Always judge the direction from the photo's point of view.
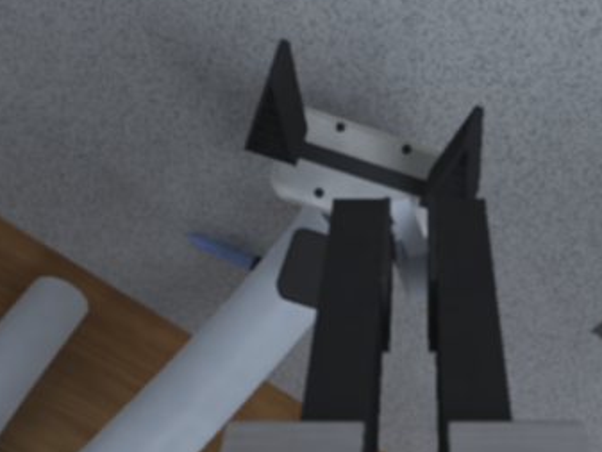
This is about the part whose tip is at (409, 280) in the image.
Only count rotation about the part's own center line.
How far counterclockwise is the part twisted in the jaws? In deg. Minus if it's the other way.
+19

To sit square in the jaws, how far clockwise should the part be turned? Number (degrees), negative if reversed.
+19

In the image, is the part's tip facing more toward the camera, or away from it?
Away
